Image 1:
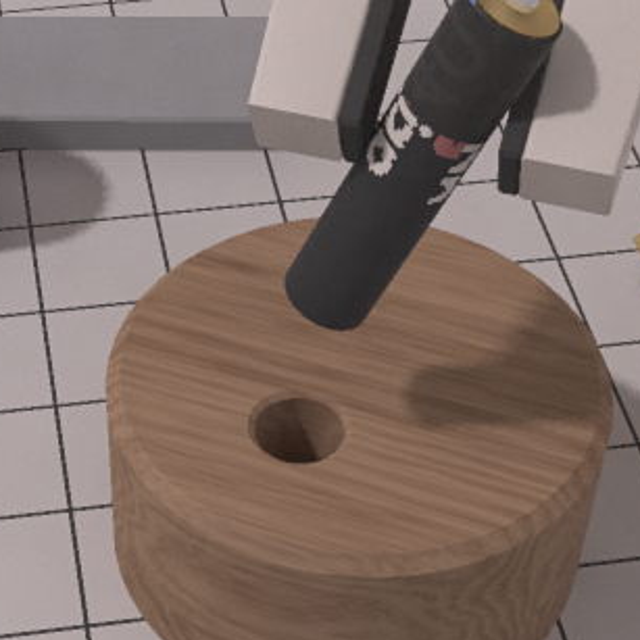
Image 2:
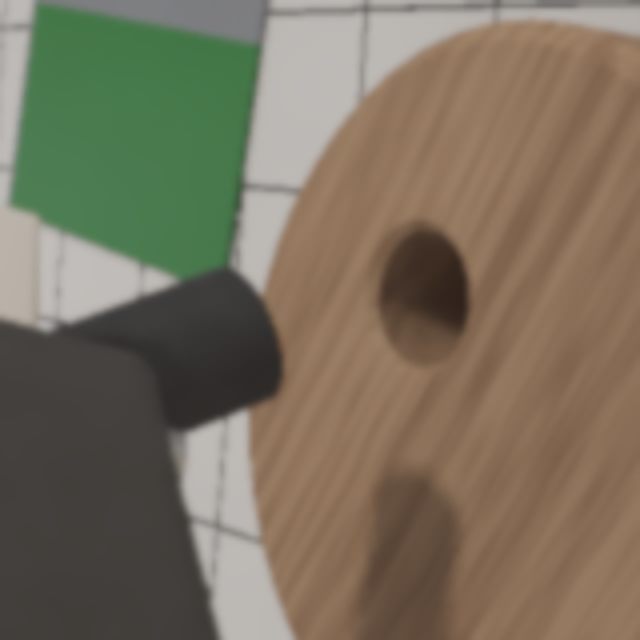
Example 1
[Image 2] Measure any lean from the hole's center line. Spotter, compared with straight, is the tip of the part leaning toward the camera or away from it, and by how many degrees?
Toward the camera, 10°
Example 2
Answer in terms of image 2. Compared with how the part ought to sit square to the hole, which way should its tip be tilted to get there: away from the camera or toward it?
Away from the camera
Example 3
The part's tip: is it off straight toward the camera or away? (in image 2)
Toward, by 10°.
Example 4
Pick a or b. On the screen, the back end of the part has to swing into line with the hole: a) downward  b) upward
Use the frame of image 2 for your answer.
b
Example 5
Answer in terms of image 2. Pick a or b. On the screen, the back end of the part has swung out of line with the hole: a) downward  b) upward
a
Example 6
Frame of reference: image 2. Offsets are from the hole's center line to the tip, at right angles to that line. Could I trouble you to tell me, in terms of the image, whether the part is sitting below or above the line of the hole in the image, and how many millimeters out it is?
Below, 2.8 mm
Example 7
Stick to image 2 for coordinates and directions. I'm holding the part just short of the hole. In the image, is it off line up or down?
down
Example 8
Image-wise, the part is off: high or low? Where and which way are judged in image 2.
Low
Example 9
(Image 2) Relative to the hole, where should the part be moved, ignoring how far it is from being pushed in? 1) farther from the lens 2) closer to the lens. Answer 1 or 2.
1
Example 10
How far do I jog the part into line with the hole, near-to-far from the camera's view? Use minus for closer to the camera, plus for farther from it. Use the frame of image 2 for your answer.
+2.2 mm
